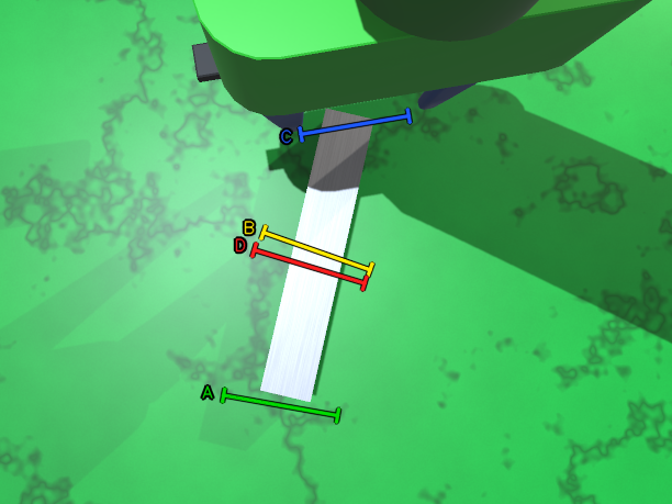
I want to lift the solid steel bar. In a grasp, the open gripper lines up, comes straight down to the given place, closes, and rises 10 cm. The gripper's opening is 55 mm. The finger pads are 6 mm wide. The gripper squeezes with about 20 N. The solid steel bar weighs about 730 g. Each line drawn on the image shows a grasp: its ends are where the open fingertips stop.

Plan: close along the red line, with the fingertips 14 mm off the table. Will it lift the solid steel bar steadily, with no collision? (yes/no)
yes
